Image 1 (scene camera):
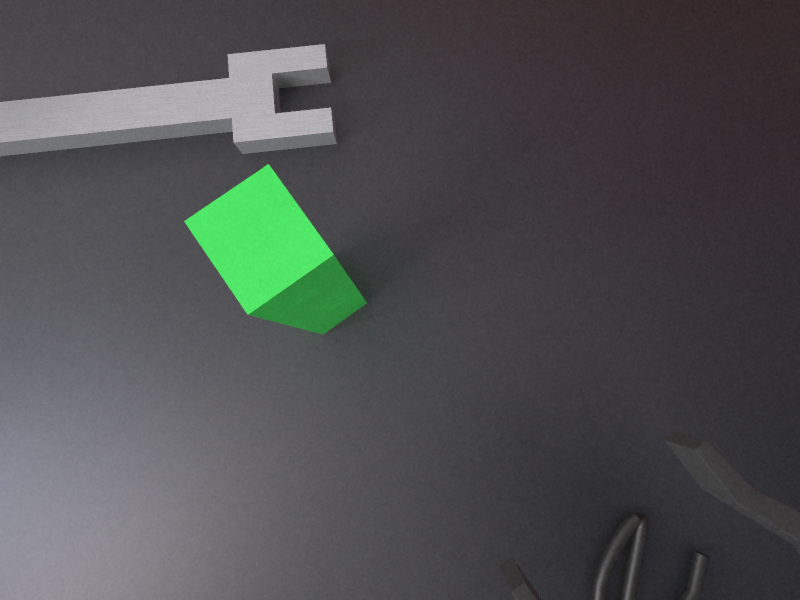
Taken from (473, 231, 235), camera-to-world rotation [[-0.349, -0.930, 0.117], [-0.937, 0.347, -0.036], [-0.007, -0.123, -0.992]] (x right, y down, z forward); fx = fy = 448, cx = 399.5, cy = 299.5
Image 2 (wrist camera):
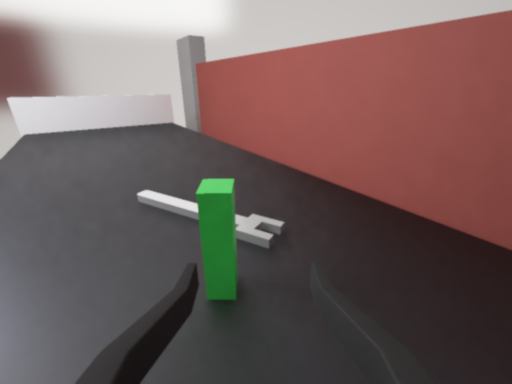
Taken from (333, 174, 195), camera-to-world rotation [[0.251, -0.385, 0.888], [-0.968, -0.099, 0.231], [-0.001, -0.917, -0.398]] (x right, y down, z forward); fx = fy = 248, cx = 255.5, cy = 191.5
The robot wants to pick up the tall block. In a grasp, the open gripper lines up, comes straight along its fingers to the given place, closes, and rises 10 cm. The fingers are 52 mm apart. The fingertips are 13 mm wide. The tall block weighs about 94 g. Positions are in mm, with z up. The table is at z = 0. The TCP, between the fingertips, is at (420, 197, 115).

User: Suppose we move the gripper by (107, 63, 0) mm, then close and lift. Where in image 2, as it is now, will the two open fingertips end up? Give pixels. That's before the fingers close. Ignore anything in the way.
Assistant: (188, 181) and (245, 181)

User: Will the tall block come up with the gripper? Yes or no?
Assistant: Yes

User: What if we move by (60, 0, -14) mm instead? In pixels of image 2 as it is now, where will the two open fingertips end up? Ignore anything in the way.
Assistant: (239, 232) and (313, 231)

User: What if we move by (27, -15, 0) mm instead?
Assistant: (245, 245) and (340, 245)
